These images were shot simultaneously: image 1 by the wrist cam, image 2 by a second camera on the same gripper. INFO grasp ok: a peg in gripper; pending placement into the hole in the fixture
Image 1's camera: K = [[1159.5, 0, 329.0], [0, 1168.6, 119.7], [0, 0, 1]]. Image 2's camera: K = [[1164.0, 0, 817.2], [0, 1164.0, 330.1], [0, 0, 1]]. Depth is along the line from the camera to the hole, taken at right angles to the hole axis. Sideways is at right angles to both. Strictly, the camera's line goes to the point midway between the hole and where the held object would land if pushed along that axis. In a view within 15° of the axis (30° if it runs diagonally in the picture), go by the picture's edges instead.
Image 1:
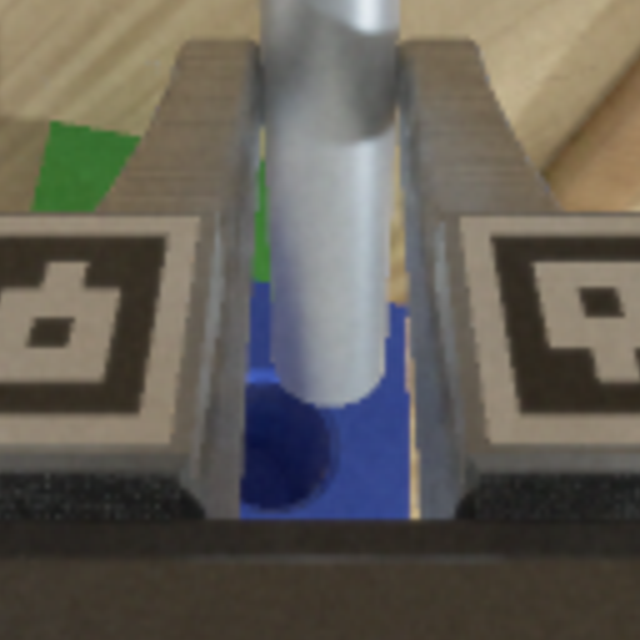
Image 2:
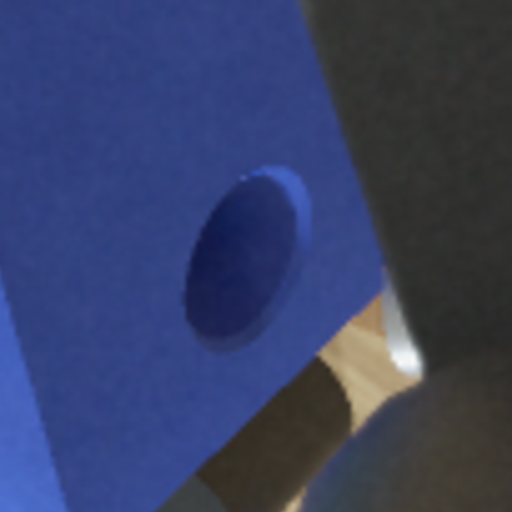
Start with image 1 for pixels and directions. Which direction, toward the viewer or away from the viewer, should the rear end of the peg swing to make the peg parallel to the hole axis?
Toward
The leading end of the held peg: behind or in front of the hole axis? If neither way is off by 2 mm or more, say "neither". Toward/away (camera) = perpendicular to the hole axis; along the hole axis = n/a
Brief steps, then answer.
Image 1: tip at (329, 361), hole at (269, 439)
Image 2: tip at (409, 309), hole at (252, 260)
Let g be the gap along the axis, d the offset away from image 1's camera, and s the offset to the right in image 1
s ≈ 1.2 mm
In image 1 it looks 9.5 mm out along the axis: 0.42 g + 0.91 d - 0.01 s = 9.5
In image 2 it looks 12.4 mm out along the axis: 0.86 g + 0.48 d + 0.16 s = 12.4
Solving: g = 11.3 mm, d = 5.3 mm
Answer: Behind
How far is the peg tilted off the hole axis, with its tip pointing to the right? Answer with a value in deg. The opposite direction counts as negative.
20
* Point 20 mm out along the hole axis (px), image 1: (316, 357)
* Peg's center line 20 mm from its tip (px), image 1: (329, 210)
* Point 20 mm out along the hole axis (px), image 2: (482, 342)
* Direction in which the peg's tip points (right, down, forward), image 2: [-1.00, 0.04, 0.03]
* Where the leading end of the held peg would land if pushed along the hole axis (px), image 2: (289, 266)
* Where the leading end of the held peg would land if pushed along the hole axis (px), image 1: (303, 405)
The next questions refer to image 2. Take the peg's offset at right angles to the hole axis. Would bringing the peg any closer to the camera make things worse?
No
